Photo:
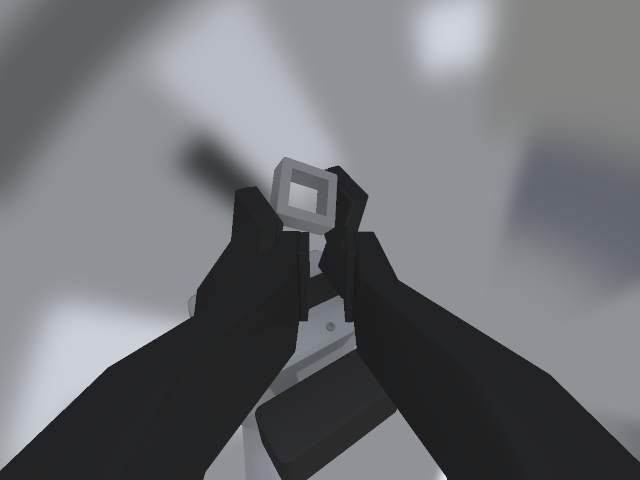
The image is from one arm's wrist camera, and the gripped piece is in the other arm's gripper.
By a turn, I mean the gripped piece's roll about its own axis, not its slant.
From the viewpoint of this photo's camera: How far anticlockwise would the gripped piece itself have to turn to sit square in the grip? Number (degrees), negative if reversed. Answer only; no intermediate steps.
30

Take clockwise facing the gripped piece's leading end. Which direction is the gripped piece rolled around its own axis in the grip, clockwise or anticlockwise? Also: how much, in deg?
clockwise, 30°

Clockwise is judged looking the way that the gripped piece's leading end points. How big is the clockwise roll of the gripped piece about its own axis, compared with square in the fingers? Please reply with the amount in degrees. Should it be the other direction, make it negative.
-30
